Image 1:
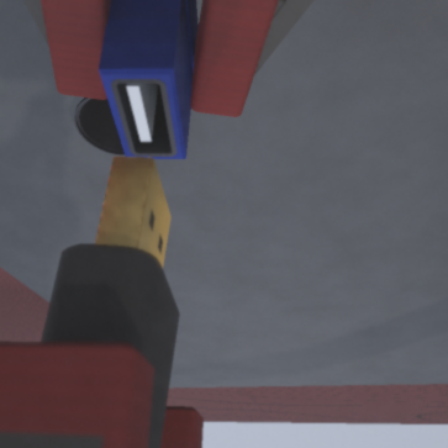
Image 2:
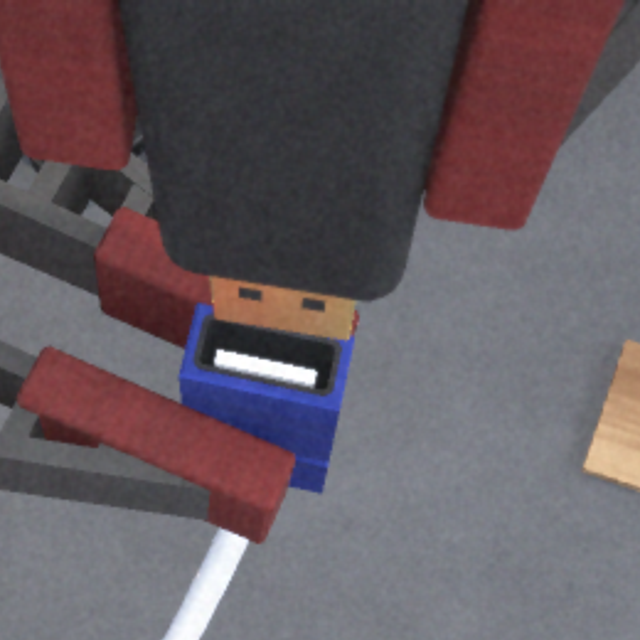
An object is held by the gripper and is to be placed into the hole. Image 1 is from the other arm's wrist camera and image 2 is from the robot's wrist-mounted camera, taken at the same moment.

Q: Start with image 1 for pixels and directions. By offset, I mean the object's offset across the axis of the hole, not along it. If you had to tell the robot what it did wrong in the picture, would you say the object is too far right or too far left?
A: I'd say it's too far right.

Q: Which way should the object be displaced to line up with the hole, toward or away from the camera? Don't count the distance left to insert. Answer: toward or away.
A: toward

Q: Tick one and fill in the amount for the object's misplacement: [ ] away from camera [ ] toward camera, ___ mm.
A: Away from camera, 1 mm

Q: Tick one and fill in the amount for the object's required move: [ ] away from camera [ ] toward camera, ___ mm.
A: Toward camera, 1 mm

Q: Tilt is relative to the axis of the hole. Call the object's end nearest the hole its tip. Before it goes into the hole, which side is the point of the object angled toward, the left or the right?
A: It's angled toward the right.

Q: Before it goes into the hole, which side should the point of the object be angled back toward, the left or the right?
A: It should be angled back toward the left.

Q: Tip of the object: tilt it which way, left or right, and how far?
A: 2.9° to the left

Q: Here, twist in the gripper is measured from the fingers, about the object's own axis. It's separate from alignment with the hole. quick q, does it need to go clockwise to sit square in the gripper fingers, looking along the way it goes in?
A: no

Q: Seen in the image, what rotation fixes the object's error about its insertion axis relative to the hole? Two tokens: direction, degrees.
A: clockwise 2.5

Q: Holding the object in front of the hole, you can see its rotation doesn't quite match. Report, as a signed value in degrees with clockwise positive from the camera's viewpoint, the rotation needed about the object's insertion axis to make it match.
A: +2.5 degrees
